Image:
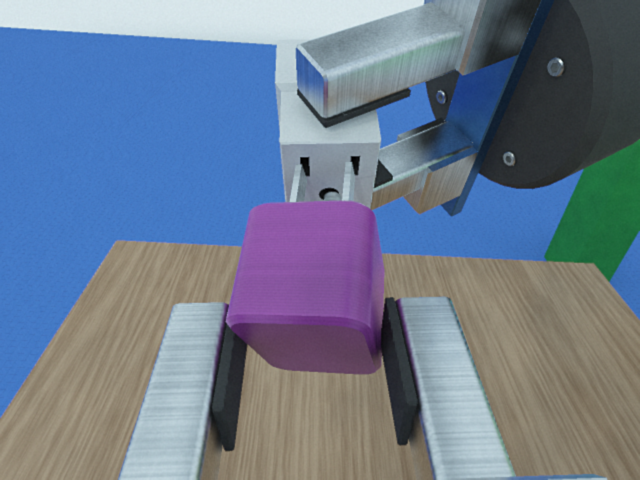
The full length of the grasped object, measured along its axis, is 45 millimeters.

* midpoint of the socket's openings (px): [329, 180]
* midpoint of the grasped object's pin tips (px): [329, 182]
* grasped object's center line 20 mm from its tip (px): [321, 248]
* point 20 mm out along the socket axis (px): [332, 242]
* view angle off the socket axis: 48°
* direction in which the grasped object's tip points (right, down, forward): [0.10, -0.86, 0.50]
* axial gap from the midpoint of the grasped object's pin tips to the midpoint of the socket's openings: 1 mm
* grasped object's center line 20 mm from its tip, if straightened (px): [333, 245]
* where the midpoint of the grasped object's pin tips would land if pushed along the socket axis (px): [329, 179]

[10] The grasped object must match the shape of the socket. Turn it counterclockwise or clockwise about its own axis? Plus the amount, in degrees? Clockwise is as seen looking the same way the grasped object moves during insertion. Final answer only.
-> clockwise, 11°

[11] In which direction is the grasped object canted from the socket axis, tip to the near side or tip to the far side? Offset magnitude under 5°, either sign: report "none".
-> none

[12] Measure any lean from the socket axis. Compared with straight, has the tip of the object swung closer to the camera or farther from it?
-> closer

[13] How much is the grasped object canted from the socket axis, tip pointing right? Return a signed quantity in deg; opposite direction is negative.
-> +8

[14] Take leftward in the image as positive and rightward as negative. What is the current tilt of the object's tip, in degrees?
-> -8°
